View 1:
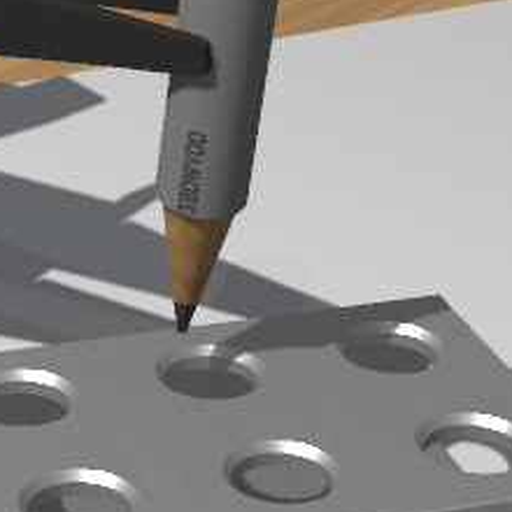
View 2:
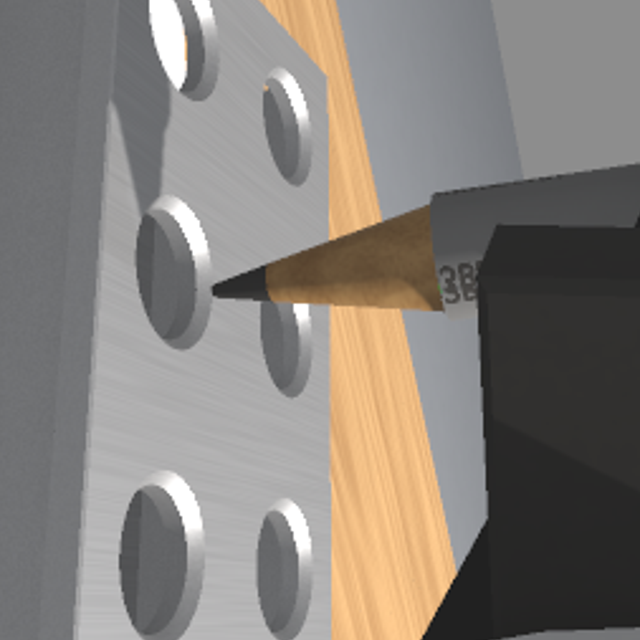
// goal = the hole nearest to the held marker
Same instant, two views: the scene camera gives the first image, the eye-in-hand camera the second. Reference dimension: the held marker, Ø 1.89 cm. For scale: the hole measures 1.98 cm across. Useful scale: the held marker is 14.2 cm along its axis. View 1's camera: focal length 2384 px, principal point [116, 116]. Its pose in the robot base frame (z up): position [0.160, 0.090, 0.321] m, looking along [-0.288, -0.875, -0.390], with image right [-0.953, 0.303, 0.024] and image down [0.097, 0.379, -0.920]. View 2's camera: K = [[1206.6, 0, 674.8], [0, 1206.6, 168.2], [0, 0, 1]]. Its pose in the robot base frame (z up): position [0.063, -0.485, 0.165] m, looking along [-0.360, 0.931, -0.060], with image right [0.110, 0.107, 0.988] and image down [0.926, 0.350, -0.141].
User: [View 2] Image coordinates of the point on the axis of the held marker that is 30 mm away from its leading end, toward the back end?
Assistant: [421, 260]

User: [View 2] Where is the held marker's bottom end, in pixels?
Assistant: [213, 291]

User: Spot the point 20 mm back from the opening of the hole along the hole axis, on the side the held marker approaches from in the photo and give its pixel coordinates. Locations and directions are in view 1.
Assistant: [214, 285]

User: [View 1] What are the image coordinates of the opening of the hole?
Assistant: [210, 371]

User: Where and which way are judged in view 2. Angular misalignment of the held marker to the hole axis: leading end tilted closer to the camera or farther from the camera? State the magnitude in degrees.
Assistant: closer, 7 degrees

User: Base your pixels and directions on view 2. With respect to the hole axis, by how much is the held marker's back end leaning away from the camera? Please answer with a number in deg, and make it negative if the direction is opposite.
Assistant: +7

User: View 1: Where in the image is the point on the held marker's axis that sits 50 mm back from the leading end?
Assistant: [211, 121]

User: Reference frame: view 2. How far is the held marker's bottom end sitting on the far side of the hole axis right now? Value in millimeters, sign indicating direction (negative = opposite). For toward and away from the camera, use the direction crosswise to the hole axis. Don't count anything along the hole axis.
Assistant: -6

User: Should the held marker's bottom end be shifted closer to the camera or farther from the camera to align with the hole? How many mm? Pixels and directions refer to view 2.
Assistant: farther, 6 mm

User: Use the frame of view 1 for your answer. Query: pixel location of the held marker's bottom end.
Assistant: [181, 330]

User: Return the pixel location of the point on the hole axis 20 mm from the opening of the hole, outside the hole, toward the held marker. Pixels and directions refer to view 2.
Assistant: [305, 254]

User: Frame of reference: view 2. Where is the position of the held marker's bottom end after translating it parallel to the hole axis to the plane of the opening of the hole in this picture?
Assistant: [160, 298]

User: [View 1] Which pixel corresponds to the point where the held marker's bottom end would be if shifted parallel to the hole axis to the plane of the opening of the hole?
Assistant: [180, 364]

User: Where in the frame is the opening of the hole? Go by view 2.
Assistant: [176, 272]

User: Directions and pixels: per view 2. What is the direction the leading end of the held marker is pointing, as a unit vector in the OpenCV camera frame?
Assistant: [-0.99, 0.14, -0.07]

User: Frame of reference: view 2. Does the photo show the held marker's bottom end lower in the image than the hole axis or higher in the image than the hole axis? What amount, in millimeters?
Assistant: lower, 4 mm

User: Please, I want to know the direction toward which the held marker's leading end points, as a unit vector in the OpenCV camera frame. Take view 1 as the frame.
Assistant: [-0.11, 0.87, 0.48]

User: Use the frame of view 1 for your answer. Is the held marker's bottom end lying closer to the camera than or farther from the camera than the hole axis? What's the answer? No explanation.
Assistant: farther

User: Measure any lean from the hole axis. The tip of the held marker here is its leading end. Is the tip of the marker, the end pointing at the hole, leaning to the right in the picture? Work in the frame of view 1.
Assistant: No
